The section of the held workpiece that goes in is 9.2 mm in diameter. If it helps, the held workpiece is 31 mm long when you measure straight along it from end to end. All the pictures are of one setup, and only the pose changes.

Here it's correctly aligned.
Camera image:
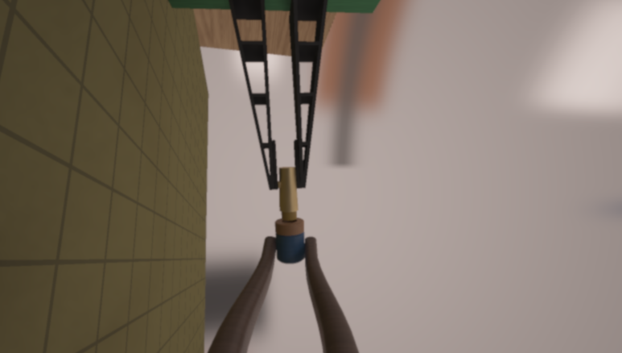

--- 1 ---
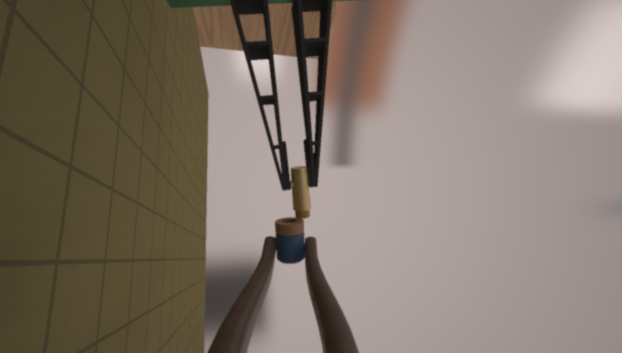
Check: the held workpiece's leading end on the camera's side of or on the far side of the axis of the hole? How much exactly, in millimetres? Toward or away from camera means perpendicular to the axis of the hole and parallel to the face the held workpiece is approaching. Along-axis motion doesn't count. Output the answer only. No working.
5.1 mm to the far side

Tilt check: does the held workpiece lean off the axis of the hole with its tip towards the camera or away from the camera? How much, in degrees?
5° away

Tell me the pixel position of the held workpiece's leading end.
(302, 216)

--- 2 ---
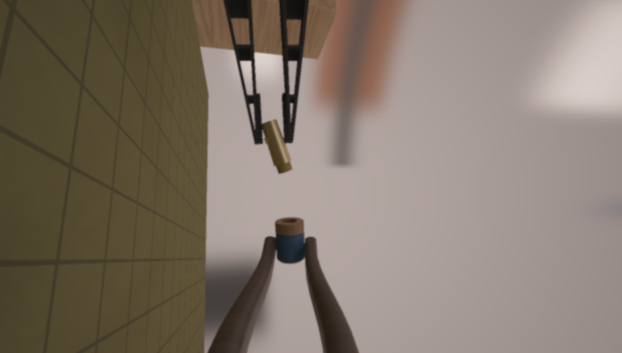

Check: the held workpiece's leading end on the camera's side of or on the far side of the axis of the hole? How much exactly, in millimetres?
6.7 mm to the far side

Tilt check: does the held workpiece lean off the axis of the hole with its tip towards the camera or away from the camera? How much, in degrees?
2° away

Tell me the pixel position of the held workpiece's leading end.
(285, 171)

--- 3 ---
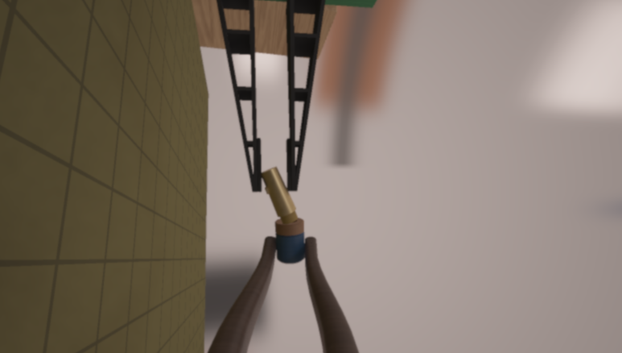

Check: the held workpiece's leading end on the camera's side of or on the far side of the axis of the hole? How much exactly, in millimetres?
11.2 mm to the camera's side

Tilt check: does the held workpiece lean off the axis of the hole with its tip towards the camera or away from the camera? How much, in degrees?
1° away

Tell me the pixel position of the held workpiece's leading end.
(290, 220)

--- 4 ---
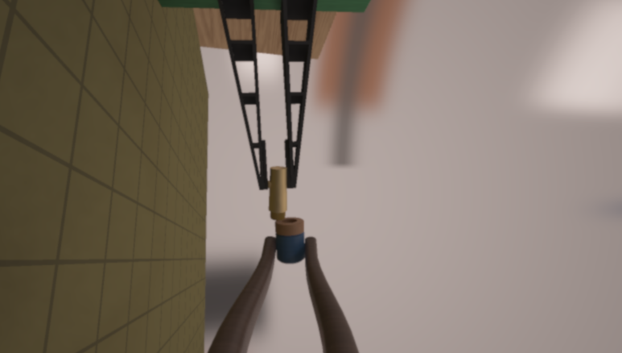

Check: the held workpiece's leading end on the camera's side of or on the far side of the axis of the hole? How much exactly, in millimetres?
1.9 mm to the far side

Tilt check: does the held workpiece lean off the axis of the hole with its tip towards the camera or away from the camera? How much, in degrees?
8° away

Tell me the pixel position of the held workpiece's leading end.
(277, 217)

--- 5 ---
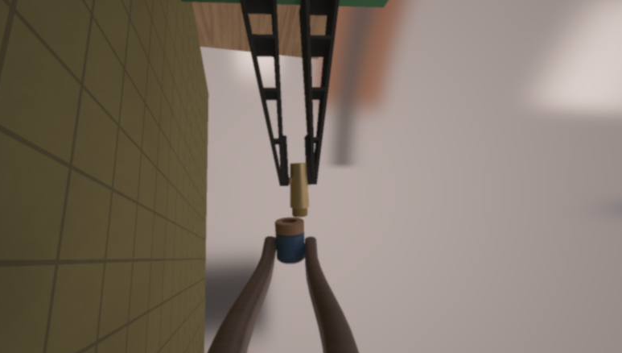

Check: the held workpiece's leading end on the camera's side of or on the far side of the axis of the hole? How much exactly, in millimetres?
1.9 mm to the camera's side

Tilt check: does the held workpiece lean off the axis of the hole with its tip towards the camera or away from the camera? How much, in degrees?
0°

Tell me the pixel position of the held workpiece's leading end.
(300, 215)

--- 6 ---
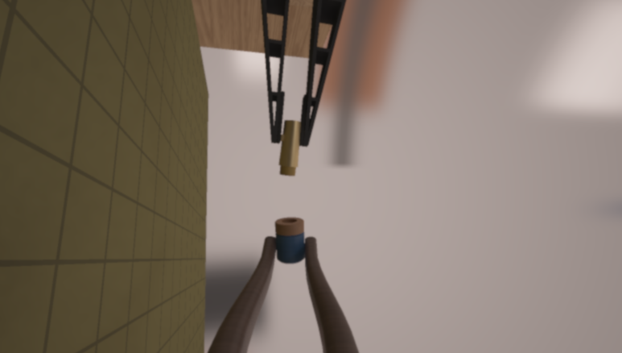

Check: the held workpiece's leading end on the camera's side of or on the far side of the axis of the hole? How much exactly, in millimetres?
0.0 mm

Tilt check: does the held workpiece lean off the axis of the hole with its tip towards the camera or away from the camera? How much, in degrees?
1° towards

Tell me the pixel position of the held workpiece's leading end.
(287, 175)

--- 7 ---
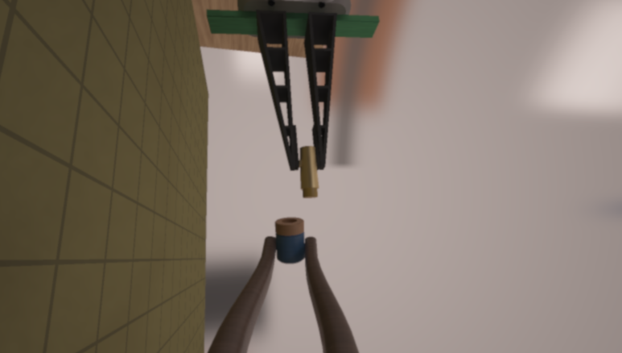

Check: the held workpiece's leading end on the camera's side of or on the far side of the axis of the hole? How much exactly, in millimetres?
3.3 mm to the far side

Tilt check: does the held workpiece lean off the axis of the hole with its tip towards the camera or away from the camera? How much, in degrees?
17° towards

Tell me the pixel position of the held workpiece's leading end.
(310, 197)
